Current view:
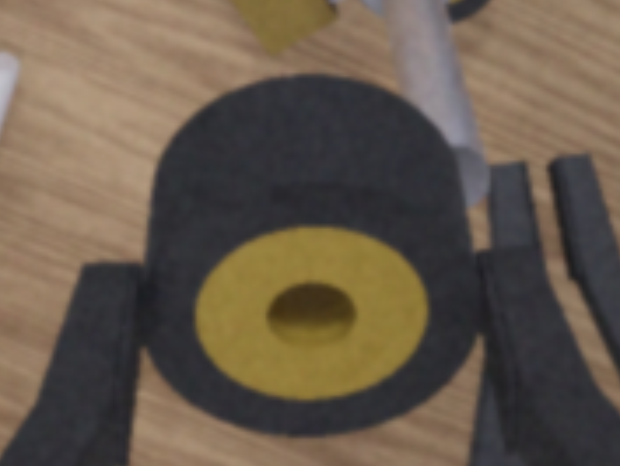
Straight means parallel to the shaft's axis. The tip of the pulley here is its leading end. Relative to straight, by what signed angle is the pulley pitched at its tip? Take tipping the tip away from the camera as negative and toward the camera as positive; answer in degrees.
+8°
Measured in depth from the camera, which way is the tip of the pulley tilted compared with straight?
Toward the camera
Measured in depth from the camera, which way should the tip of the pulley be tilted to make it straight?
Away from the camera
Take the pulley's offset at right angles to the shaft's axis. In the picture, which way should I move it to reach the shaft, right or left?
right
